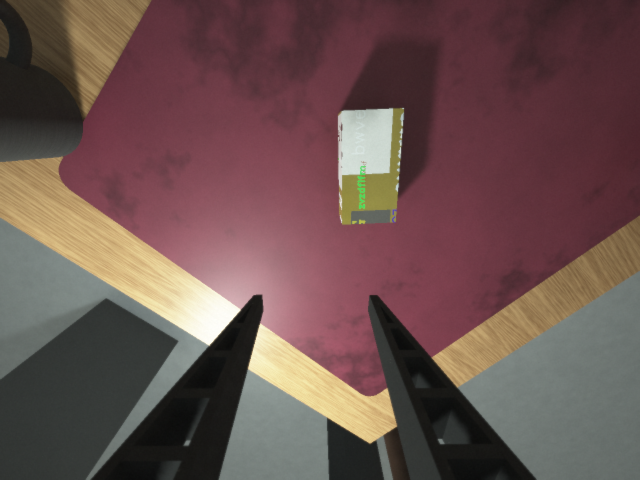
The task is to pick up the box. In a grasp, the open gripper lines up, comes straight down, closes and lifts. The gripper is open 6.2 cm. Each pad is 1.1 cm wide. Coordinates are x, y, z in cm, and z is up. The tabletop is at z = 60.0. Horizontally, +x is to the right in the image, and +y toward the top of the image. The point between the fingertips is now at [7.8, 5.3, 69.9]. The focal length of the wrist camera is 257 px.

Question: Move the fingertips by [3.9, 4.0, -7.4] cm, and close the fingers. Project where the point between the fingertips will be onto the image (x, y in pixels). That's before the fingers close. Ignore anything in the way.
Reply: [365, 204]

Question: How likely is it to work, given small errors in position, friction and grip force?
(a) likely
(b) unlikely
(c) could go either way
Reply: a
